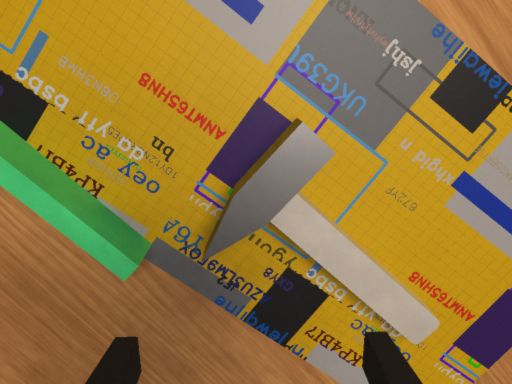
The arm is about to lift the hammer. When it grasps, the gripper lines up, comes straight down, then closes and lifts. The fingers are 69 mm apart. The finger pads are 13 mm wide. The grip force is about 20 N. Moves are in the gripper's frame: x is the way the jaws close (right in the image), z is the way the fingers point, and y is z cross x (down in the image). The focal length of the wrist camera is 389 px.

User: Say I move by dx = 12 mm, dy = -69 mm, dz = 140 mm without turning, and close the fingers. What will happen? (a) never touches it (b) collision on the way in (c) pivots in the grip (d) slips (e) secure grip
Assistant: a

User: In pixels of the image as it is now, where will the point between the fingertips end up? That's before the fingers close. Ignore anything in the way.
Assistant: [268, 100]

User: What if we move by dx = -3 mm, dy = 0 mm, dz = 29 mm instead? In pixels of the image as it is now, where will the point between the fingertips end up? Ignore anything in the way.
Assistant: [243, 302]

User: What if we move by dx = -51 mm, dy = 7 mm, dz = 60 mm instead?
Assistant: [139, 279]

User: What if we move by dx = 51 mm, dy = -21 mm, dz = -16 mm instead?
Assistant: [449, 322]

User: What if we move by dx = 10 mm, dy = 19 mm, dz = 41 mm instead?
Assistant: [274, 324]

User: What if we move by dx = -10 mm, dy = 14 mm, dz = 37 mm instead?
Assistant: [227, 323]

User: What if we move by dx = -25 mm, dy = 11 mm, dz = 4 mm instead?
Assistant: [176, 375]
